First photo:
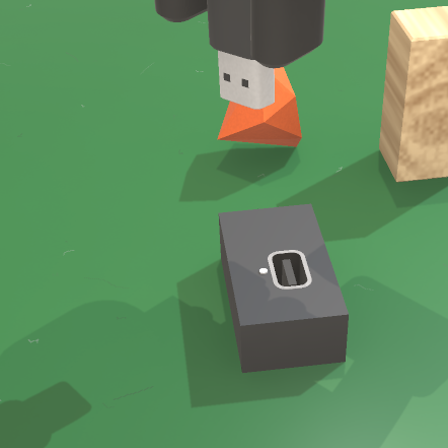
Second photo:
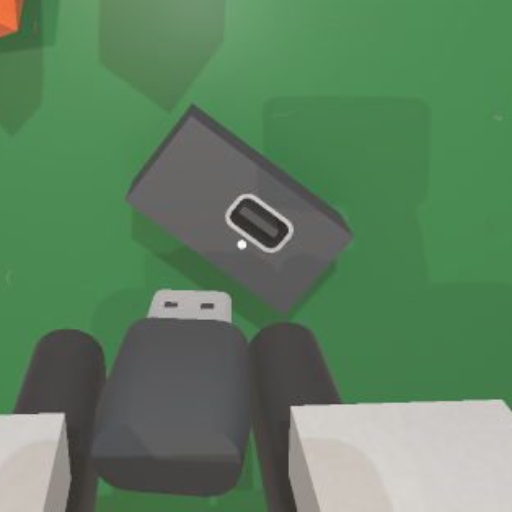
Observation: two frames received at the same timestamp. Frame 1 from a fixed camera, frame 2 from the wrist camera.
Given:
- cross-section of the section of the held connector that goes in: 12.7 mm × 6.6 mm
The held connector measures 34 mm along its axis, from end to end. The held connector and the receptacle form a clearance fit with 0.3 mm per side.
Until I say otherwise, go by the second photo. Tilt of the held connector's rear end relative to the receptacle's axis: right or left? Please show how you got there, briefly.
Tip at (192, 308)
30 mm back along its center line: (169, 436)
If it were straight, that would be at (187, 449)
The difference has a component of 16.1 px left
At about 8.79 px/mm, that's 16.1 / 8.79 = 1.8 mm
Its rear end leans asin(1.8 / 30) = 3° that way, so its tip points right
Answer: Left

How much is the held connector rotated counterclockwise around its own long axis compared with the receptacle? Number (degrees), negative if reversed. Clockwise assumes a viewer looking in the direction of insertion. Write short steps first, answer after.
Across its tip, its midline runs from (153, 307) to (231, 310)
Matched to the receptacle, that would run from (161, 285) to (223, 332)
So it's rolled about 38° counterclockwise
Answer: +38

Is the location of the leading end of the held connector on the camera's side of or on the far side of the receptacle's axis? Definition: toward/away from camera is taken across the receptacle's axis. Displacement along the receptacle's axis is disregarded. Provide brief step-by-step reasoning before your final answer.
The second photo: tip at (192, 308), receptacle at (259, 223)
The first photo: tip at (247, 99), receptacle at (289, 269)
Let g be the gap along the axis, d the offset away from the second photo's camera, and s the offset to the right in the second photo
s ≈ -14.3 mm
In the second photo it looks 11.1 mm out along the axis: 0.39 g + 0.91 d + 0.12 s = 11.1
In the first photo it looks 37.7 mm out along the axis: 0.8 g - 0.48 d - 0.36 s = 37.7
Solving: g = 39.1 mm, d = -2.7 mm
Answer: Camera's side

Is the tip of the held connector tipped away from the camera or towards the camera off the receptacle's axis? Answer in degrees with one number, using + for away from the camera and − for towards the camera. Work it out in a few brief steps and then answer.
If it were straight, the held connector would be seen about 31° from end-on
It's seen about 28° from end-on
Its rear end leans 31 - 28 = 3° towards the camera, so its tip points away from the camera
Answer: +3

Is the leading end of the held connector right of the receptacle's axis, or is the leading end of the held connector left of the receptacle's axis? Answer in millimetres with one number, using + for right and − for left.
-14.3
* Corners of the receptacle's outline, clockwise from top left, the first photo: (270, 254), (299, 251), (309, 284), (279, 287)
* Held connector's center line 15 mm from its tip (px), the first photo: (244, 30)
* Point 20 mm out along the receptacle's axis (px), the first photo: (290, 199)
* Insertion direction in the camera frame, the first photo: [0.04, 0.73, 0.69]
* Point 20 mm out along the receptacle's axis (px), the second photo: (268, 263)
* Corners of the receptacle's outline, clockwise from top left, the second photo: (246, 194), (292, 228), (272, 251), (226, 218)
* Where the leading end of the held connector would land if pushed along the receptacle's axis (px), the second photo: (195, 217)
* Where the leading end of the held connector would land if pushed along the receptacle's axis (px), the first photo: (251, 243)

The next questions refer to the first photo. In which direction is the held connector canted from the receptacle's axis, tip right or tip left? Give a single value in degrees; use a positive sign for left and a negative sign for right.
-1
